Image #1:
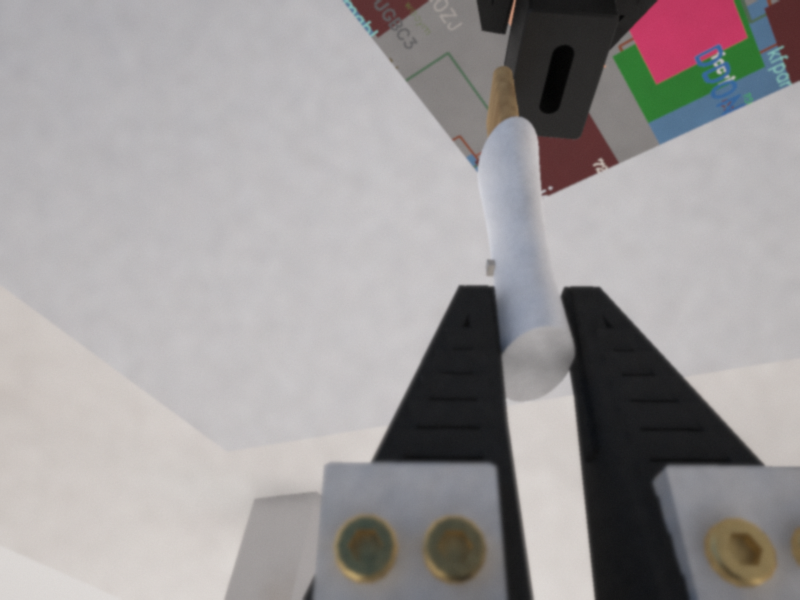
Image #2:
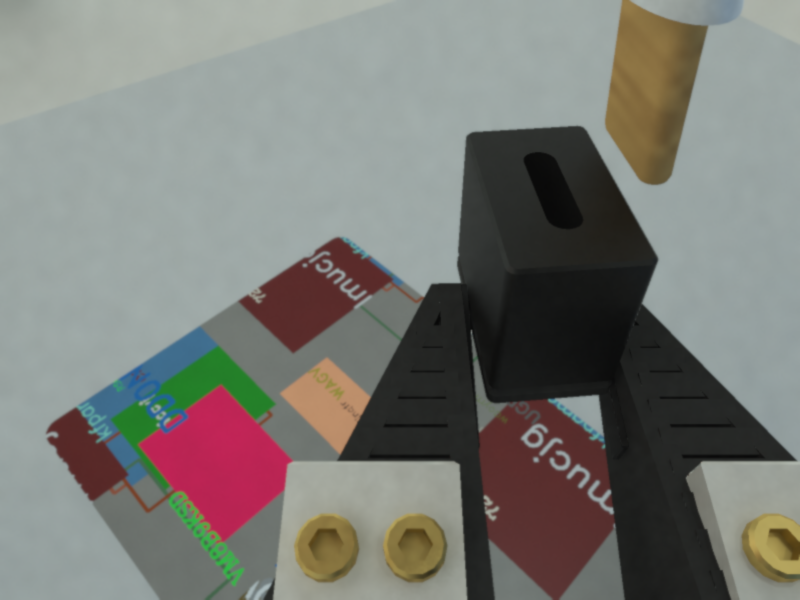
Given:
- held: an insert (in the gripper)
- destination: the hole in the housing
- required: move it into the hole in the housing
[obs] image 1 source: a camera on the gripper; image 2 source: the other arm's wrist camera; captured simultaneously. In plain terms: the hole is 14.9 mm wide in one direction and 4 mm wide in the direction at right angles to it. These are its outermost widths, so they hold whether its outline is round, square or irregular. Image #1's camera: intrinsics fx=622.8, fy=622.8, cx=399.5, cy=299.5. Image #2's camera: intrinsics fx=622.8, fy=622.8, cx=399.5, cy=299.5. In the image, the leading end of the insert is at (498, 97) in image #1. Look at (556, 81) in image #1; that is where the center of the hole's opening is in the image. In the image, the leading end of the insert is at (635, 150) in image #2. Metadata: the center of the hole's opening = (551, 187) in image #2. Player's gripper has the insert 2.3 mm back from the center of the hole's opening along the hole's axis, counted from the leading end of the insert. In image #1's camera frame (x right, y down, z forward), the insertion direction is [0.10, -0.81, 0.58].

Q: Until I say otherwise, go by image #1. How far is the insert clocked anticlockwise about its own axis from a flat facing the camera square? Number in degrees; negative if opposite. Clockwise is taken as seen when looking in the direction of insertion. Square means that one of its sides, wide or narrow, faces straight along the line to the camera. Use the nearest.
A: -14
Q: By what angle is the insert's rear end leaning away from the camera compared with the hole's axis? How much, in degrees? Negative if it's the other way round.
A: 1
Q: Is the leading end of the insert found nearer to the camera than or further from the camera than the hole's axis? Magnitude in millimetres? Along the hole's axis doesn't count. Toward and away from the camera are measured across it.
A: Further, 0.8 mm
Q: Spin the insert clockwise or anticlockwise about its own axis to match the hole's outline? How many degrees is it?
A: Clockwise, 1°
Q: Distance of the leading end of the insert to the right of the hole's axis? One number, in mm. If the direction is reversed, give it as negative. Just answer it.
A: -10.7
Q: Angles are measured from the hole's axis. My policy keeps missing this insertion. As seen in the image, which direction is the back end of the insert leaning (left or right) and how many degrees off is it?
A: Right, 5 degrees
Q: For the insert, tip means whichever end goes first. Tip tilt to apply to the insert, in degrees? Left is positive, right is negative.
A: -5°
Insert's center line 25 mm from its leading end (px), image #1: (510, 193)
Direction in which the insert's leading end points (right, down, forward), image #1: [0.01, -0.82, 0.58]
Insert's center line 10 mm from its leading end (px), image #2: (651, 68)
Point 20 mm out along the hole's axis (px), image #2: (586, 6)
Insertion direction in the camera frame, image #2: [0.01, 0.70, 0.72]
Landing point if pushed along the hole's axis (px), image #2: (630, 167)
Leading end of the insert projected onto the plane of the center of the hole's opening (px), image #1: (498, 90)
